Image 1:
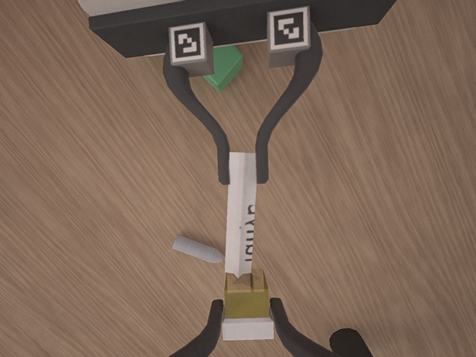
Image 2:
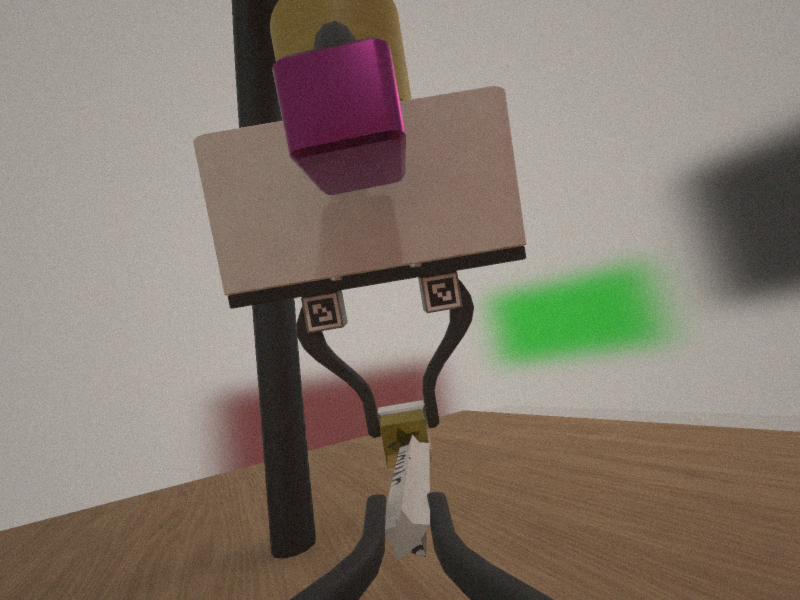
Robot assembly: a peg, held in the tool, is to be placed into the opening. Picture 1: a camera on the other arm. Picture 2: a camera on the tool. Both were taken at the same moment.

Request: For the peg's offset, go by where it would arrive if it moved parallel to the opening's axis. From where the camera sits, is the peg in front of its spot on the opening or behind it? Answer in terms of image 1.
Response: behind

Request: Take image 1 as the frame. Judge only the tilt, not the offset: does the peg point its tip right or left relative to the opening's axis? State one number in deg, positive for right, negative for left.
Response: -5

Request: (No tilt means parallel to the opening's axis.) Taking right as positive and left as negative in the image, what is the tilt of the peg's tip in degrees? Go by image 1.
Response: -5°

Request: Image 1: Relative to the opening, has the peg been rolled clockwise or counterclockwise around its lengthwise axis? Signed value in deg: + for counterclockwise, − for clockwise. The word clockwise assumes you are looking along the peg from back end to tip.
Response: -16

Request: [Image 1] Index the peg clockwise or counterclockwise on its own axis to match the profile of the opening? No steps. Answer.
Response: Counterclockwise

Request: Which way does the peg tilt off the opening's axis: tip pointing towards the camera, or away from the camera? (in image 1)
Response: Away

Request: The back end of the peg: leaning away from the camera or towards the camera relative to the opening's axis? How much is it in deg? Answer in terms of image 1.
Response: 6 degrees towards

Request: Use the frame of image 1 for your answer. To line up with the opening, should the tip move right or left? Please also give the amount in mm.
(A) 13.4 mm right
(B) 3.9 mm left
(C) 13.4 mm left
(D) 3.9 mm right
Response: D
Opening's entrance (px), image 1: (245, 278)
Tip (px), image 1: (237, 270)
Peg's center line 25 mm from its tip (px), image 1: (240, 224)
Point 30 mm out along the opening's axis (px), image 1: (243, 221)
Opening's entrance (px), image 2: (405, 444)
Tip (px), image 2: (415, 450)
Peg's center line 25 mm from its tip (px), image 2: (412, 475)
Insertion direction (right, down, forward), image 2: [-0.01, -0.02, 1.00]
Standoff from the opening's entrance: 3.7 mm
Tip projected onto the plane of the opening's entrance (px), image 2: (415, 446)
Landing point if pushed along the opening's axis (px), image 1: (238, 276)

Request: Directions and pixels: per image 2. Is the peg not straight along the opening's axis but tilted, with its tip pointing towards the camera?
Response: No

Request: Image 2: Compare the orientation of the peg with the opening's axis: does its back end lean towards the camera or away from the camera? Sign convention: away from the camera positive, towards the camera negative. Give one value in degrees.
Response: -5

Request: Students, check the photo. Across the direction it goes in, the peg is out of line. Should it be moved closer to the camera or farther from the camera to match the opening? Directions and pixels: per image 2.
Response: Closer
